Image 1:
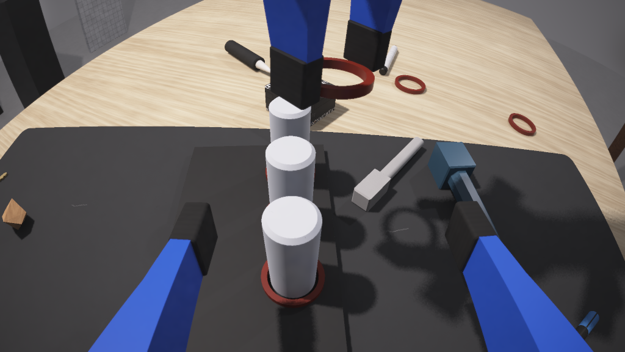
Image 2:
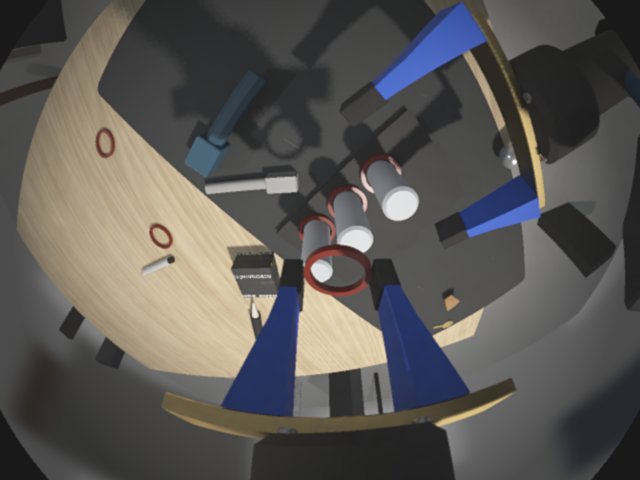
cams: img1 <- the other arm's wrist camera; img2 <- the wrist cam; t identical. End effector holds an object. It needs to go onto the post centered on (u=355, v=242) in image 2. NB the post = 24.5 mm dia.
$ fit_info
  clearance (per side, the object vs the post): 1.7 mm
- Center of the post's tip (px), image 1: (290, 149)
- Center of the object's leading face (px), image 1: (332, 81)
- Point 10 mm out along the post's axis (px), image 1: (290, 133)
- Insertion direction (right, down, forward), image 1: [-0.04, 0.68, 0.73]
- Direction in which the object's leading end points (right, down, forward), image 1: [-0.07, 0.75, 0.66]
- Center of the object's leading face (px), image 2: (337, 269)
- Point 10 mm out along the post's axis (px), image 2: (357, 252)
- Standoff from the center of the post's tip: 36 mm
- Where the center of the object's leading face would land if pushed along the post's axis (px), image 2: (334, 230)
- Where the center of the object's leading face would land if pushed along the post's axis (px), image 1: (326, 145)

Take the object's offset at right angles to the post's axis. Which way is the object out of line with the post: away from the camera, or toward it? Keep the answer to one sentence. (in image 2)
It is out of line toward the camera.

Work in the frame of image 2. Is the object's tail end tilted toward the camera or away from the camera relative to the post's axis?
Away

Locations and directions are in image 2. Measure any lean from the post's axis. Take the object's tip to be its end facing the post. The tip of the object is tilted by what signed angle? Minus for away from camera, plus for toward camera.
+2°

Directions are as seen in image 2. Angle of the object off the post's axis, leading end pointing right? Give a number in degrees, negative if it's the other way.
6

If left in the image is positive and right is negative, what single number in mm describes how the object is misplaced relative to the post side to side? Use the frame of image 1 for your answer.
-17 mm

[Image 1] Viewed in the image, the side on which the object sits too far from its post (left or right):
Right
